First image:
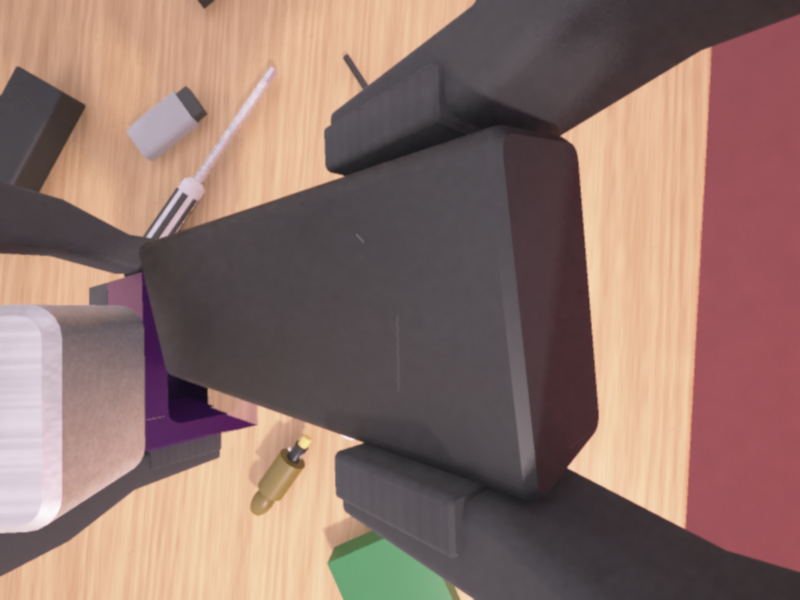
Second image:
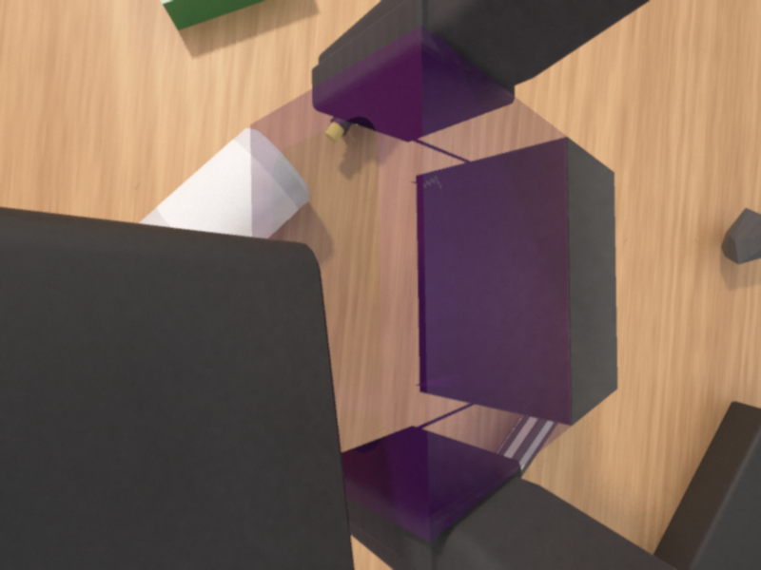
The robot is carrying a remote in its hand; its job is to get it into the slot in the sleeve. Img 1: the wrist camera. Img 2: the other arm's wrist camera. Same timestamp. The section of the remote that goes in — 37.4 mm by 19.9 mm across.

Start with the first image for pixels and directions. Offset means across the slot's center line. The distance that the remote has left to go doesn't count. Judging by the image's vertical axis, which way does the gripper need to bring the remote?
Down
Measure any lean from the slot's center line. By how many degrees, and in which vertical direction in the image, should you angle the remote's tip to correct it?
2° down
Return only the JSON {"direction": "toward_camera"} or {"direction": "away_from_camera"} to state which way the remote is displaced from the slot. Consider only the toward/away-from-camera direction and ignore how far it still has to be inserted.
{"direction": "toward_camera"}
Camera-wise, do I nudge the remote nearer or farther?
farther
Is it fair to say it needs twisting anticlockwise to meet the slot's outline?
No
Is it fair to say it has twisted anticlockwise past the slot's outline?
Yes
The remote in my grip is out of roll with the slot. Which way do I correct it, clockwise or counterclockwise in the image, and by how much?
Clockwise, by 11°.
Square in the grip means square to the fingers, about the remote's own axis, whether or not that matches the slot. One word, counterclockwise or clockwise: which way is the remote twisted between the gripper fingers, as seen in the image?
counterclockwise
